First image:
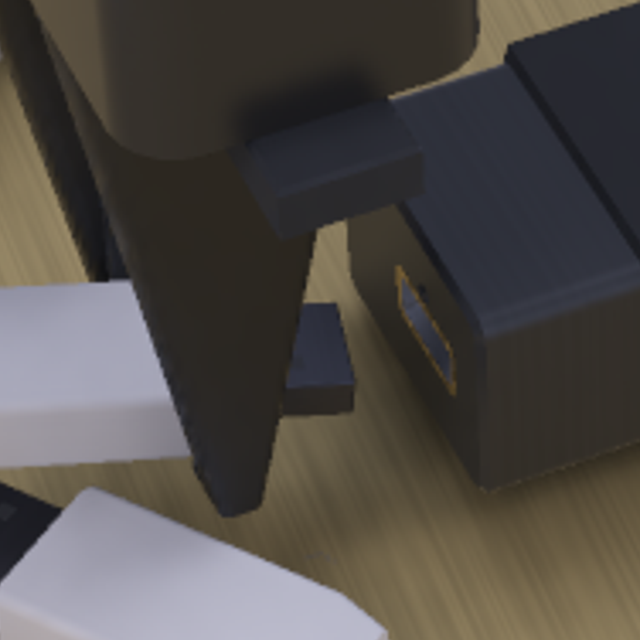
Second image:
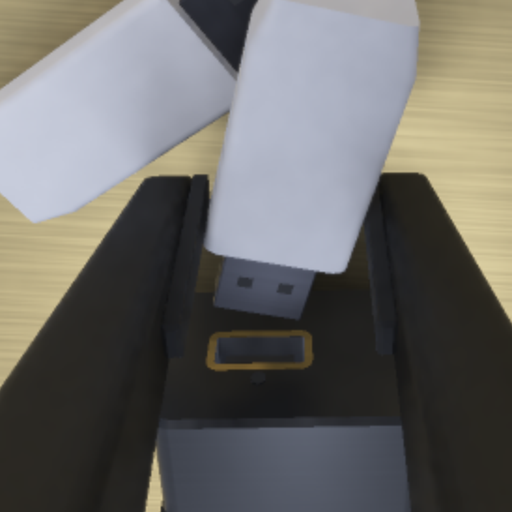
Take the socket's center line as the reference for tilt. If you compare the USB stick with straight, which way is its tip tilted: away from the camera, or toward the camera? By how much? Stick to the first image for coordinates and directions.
Toward the camera, 4.2 degrees

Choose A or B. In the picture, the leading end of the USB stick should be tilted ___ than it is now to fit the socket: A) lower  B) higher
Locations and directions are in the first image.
B
